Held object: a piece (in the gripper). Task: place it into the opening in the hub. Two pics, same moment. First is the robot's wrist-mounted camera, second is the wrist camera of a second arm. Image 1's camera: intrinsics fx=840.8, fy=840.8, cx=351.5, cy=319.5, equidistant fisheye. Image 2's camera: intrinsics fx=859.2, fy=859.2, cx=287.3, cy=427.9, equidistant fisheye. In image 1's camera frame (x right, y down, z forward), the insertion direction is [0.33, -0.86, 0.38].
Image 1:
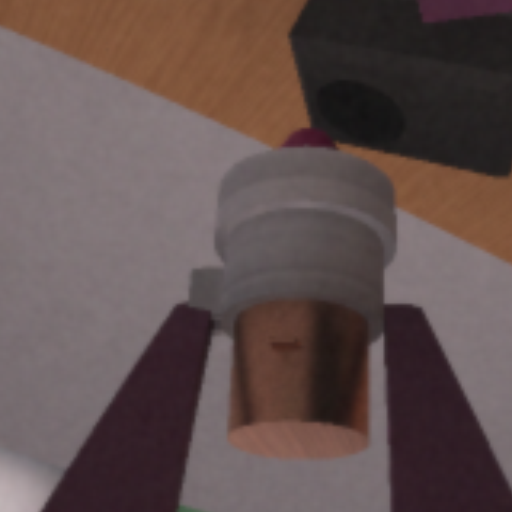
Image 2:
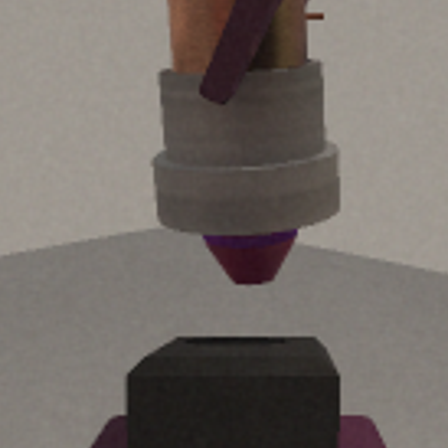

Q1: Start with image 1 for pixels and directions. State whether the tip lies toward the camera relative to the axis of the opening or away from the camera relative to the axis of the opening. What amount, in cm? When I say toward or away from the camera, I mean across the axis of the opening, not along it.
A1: 0.0 cm
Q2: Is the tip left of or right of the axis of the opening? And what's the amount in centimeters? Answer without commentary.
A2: left, 0.6 cm
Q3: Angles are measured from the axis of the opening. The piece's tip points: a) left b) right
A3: a
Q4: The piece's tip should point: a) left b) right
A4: b
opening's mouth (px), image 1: [360, 112]
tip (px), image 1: [309, 140]
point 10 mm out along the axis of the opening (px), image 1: [342, 153]
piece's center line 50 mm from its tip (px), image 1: [299, 410]
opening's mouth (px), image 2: [236, 340]
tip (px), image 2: [252, 277]
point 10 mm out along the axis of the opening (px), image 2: [235, 280]
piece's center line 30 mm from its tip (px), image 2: [242, 104]
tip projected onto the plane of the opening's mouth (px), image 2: [253, 338]
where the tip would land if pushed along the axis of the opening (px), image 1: [329, 98]
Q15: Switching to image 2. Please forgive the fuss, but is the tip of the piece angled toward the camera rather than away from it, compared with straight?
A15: No
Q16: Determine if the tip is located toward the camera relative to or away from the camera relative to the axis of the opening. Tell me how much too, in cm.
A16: away, 0.6 cm
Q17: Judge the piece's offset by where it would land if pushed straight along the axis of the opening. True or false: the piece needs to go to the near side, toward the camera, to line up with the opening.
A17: True
